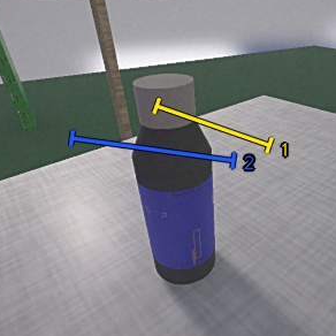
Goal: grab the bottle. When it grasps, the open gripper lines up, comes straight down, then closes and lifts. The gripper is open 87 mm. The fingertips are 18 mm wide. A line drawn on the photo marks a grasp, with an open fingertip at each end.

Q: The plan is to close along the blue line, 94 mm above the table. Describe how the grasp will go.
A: It slips out of the fingers as they lift.
